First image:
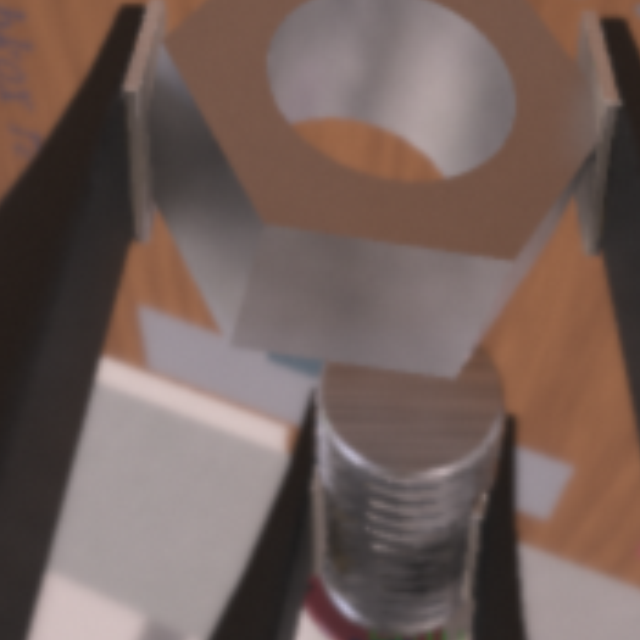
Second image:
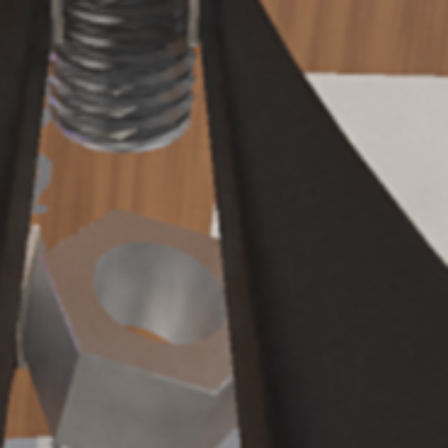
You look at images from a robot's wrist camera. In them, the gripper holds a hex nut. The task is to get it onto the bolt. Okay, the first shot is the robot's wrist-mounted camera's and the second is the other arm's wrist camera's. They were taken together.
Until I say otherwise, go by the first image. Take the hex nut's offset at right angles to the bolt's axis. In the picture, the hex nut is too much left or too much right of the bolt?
Too much left

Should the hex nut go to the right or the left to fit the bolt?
It should go to the right.

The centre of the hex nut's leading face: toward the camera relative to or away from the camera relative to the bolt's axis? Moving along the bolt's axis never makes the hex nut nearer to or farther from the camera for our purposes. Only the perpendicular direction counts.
away

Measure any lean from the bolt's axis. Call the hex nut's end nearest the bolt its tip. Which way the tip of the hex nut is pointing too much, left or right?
It points too much to the left.

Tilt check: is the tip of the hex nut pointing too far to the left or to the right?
left
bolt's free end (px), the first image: (410, 390)
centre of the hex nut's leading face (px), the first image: (348, 206)
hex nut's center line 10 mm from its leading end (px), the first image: (373, 134)
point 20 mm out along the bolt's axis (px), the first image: (419, 276)
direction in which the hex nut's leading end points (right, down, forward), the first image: [-0.21, 0.66, 0.73]
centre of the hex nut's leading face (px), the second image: (160, 290)
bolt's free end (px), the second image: (120, 116)
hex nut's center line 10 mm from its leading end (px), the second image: (144, 341)
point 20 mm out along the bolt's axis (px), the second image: (116, 237)
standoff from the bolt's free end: 29 mm
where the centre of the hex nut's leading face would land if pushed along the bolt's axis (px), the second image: (169, 117)
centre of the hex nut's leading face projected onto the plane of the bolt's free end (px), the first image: (346, 381)
